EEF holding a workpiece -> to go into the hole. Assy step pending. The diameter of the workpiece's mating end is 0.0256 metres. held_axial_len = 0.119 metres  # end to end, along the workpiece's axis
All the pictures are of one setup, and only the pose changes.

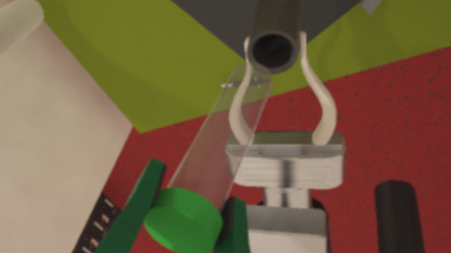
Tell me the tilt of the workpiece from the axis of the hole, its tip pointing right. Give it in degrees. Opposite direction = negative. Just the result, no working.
8
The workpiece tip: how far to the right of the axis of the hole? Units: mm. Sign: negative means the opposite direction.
-9
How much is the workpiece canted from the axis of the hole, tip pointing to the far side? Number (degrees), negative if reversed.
5
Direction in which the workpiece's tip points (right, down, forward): [0.39, -0.64, 0.66]
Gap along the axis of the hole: 30 mm

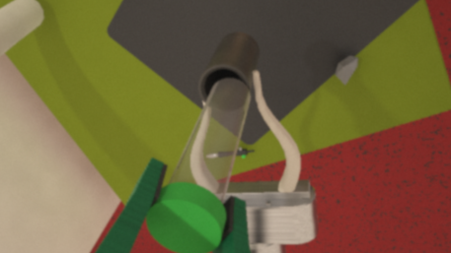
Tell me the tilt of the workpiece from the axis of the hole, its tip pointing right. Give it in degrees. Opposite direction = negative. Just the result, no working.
0
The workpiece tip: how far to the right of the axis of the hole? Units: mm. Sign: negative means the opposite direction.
6
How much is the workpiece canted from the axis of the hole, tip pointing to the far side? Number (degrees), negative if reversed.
0
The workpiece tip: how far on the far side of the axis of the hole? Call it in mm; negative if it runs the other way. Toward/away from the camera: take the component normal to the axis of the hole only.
2
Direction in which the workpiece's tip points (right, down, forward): [0.28, -0.56, 0.78]
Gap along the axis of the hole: 1 mm

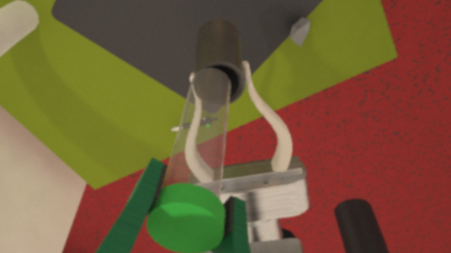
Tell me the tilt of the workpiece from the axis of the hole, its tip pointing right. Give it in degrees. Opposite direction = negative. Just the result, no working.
5
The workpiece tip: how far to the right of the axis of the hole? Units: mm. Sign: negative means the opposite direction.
-5
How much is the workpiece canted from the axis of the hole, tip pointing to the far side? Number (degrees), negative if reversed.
4
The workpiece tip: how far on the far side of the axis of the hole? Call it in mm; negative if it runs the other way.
-1
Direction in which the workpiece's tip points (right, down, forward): [0.16, -0.61, 0.77]
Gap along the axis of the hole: 3 mm

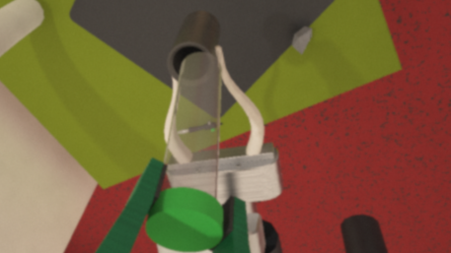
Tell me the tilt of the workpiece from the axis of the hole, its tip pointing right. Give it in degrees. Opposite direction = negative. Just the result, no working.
-4
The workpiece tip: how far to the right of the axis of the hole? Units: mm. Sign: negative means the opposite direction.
8
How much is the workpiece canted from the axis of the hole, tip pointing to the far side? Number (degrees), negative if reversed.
-5
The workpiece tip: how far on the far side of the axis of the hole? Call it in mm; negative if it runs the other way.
-13
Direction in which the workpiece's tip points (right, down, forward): [0.11, -0.70, 0.71]
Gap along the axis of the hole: 29 mm

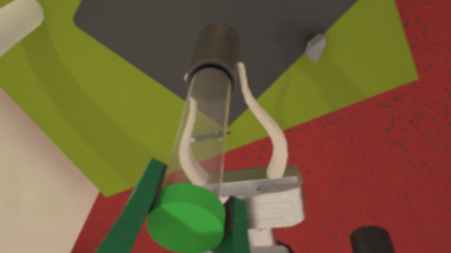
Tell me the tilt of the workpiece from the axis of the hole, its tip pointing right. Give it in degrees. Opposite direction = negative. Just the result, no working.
0
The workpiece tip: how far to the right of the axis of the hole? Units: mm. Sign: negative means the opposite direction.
0
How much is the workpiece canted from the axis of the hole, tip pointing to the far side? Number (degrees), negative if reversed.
0
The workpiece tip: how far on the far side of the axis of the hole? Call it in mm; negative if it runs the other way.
0
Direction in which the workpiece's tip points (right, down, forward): [0.16, -0.61, 0.77]
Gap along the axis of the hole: 2 mm
